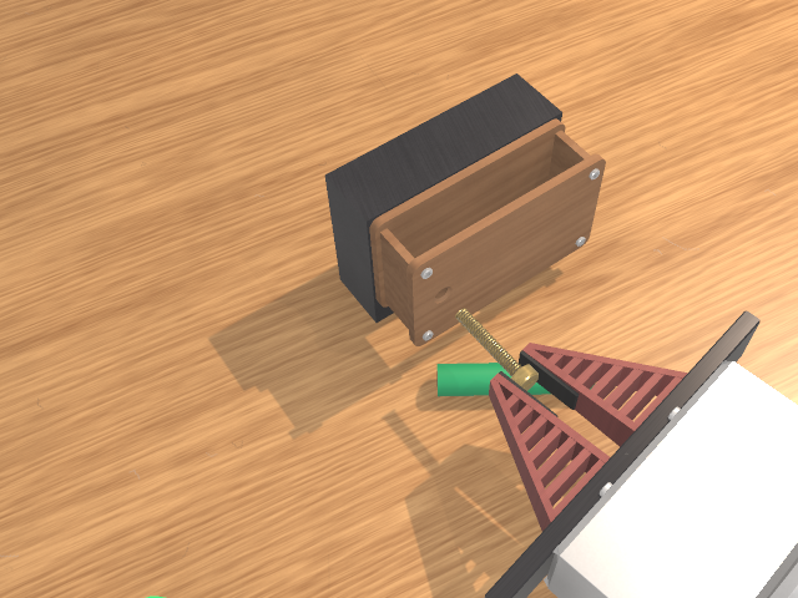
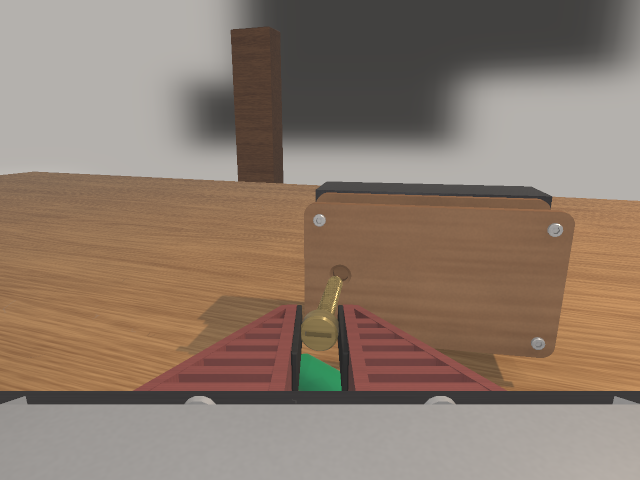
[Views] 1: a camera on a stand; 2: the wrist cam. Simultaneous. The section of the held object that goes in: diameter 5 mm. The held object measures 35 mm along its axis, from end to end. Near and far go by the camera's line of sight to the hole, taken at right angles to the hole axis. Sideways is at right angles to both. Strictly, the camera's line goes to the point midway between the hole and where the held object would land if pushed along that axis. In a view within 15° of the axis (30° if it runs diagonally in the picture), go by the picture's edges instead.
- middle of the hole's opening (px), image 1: [443, 294]
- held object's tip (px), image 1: [460, 313]
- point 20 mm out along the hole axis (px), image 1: [478, 333]
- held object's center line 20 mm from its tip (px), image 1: [498, 352]
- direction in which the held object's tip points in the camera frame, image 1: [-0.60, -0.65, 0.48]
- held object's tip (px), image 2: [335, 282]
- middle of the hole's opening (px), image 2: [340, 275]
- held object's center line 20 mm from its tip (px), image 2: [326, 308]
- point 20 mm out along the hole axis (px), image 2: [331, 297]
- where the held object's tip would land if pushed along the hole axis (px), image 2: [339, 272]
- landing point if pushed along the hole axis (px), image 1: [442, 293]
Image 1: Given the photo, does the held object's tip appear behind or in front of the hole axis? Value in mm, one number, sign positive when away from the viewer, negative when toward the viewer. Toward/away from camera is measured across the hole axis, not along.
-1.0
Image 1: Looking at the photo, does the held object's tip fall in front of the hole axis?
yes
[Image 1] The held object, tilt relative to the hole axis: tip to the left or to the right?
left
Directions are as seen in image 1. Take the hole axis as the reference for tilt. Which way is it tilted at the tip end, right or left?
left
